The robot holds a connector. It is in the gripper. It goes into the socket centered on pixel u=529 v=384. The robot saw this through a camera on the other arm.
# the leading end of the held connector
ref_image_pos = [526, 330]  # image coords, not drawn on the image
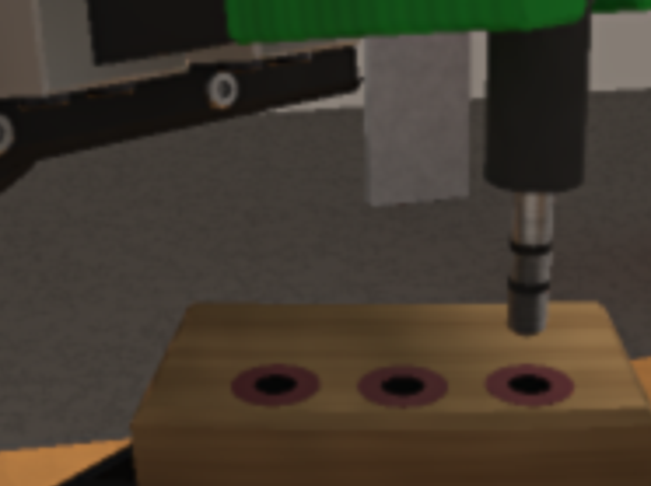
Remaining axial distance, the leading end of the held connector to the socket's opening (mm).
7.7 mm

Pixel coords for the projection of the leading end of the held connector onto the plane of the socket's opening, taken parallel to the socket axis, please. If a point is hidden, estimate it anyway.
[521, 406]

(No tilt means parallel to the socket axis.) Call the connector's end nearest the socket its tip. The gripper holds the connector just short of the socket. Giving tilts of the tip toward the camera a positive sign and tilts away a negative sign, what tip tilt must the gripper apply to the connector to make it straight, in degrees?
+3°

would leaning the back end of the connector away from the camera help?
yes

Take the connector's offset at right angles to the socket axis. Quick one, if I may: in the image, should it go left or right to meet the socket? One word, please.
right

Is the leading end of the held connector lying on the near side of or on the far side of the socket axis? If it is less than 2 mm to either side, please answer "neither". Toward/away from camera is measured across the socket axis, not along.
Near side

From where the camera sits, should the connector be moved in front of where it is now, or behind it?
behind

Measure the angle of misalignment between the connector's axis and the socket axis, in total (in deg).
3°
